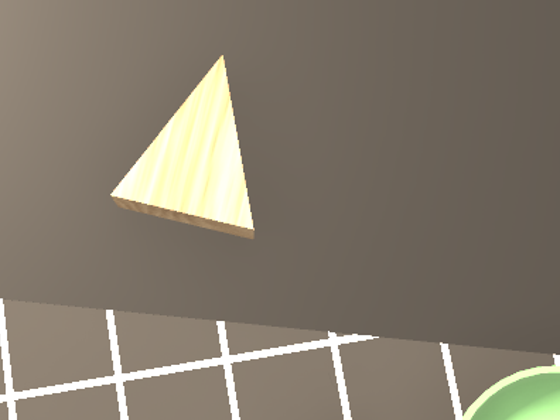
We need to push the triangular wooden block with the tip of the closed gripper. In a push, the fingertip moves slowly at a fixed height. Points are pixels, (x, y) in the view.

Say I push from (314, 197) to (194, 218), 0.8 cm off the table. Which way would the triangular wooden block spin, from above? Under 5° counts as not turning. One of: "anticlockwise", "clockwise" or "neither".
clockwise
